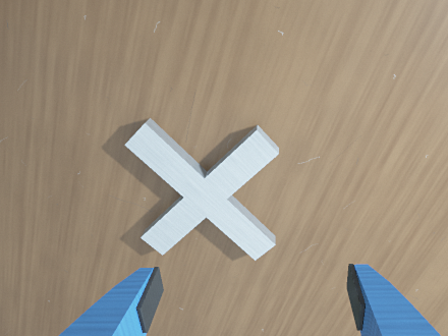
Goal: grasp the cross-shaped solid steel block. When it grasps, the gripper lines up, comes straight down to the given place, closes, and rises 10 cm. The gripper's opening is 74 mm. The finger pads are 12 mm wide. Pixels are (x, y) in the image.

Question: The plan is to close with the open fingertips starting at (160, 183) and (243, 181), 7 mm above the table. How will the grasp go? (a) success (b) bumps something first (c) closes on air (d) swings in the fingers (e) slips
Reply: b
